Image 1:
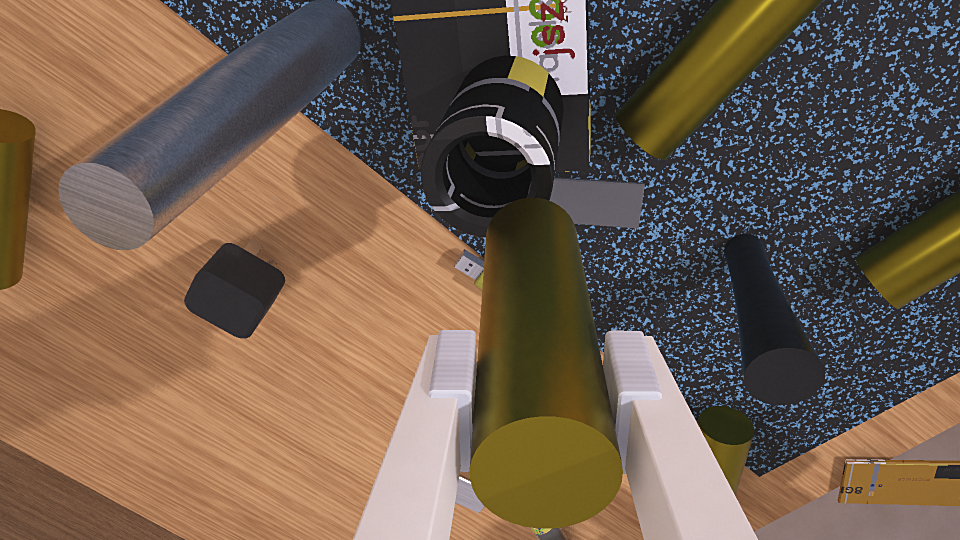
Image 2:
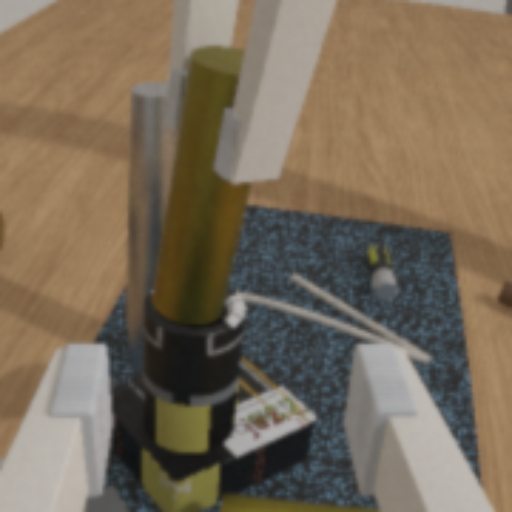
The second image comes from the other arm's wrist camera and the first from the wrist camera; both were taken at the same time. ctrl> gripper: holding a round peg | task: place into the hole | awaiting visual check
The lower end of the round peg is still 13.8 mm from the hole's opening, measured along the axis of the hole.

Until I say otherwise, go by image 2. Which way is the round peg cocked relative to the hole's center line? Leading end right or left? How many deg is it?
left, 7 deg
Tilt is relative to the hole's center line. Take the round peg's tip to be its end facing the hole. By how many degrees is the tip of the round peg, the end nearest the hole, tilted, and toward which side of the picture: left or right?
7° to the left
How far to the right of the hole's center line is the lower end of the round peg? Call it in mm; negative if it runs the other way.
-2.5
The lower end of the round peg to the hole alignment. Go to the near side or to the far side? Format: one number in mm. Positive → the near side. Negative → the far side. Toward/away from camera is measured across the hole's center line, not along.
-18.9
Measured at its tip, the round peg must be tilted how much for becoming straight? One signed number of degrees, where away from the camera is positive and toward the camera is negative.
-4°
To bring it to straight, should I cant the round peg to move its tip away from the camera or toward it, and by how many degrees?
Tip toward the camera, 4°
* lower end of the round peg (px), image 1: (531, 239)
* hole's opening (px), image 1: (485, 180)
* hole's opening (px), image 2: (194, 305)
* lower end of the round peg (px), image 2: (188, 301)
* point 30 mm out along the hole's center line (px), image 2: (197, 238)
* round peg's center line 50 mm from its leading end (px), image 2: (211, 181)
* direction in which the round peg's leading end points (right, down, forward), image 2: [-0.14, 0.81, 0.57]
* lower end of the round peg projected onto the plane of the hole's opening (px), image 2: (186, 332)
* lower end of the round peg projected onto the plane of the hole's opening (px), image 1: (535, 217)
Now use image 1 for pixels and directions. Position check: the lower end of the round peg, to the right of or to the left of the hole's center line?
right
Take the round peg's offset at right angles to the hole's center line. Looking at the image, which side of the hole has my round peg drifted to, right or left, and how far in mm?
Right, 17.4 mm
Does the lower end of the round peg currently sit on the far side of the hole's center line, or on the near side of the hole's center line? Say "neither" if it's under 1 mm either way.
far side
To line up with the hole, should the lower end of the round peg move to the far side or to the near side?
near side
